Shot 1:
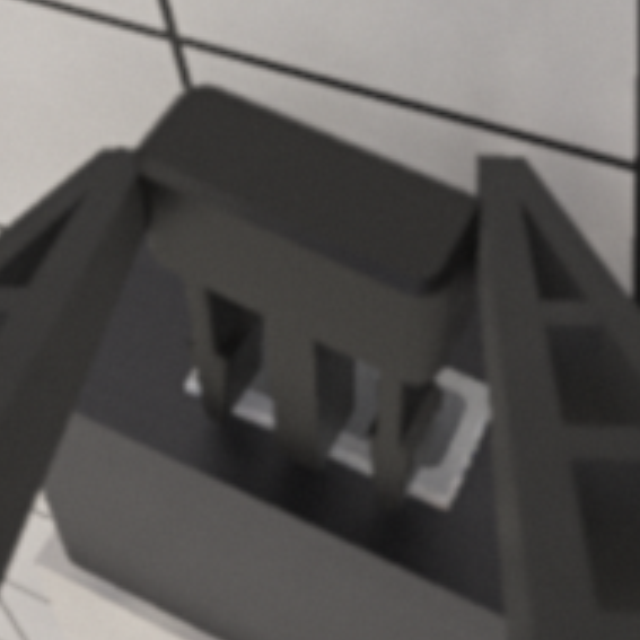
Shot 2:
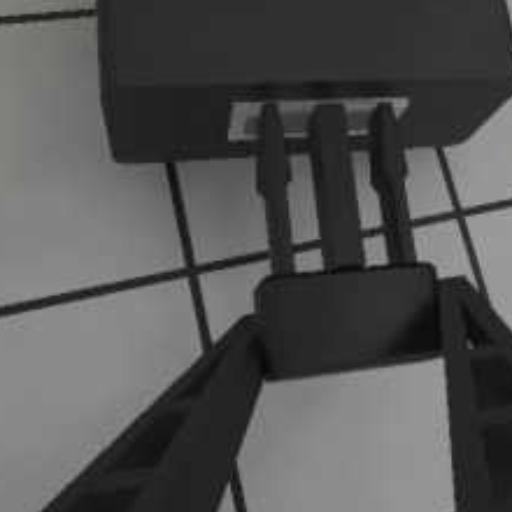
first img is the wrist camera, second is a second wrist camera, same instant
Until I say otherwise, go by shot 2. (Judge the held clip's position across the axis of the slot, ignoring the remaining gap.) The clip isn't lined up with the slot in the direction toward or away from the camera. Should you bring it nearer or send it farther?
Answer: Farther
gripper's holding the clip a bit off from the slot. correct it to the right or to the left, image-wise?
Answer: to the left
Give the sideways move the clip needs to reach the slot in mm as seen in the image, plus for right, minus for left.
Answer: -1.4 mm
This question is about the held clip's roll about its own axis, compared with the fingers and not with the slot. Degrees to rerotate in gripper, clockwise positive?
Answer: -26°
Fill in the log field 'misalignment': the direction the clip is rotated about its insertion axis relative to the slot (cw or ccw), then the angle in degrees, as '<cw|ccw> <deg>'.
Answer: cw 2
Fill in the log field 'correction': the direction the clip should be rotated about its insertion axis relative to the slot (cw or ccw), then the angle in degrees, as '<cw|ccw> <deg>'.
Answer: ccw 2
